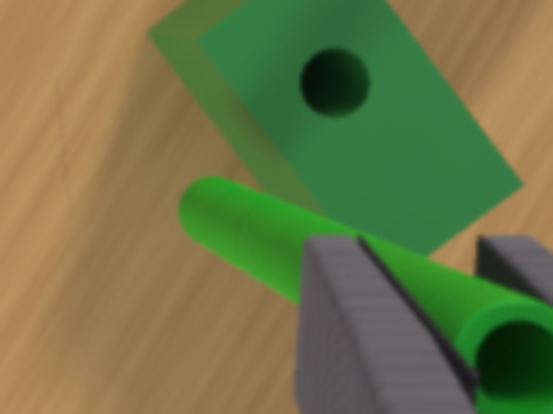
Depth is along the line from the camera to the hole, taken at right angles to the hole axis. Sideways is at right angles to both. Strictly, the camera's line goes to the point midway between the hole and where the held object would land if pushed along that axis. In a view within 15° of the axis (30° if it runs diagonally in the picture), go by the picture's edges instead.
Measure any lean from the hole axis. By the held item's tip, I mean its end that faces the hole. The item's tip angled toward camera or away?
away
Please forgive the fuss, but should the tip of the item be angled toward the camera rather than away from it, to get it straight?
Yes
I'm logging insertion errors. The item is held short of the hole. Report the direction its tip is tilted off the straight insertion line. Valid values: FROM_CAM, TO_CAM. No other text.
FROM_CAM
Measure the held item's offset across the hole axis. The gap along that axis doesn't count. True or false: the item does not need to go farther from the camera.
False
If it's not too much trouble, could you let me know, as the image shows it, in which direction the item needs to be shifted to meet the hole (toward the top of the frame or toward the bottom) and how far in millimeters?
Toward the top of the frame, 25.5 mm
